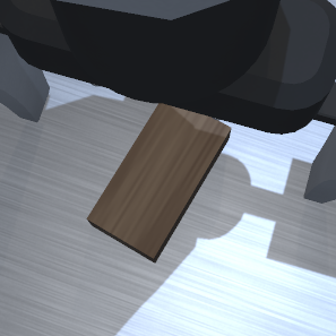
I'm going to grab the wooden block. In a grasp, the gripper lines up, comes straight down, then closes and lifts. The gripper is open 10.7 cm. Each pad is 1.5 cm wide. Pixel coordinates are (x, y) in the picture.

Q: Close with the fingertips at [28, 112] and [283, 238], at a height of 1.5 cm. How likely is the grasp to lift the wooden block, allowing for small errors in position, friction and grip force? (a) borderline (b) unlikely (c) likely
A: a
